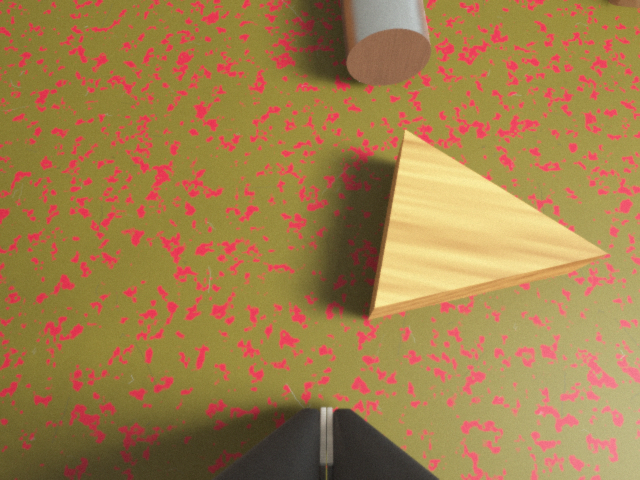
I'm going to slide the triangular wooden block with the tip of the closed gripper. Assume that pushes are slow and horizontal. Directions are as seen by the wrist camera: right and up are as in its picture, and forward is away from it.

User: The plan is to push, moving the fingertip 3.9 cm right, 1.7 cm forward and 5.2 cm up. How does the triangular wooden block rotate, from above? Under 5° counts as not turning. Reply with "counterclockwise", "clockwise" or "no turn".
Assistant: clockwise
